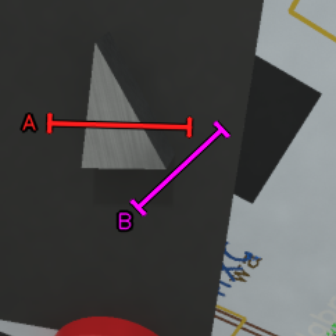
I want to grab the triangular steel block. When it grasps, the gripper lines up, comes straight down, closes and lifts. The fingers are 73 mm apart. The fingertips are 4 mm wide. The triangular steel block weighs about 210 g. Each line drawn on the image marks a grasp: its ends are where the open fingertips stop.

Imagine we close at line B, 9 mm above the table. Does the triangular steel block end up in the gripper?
No
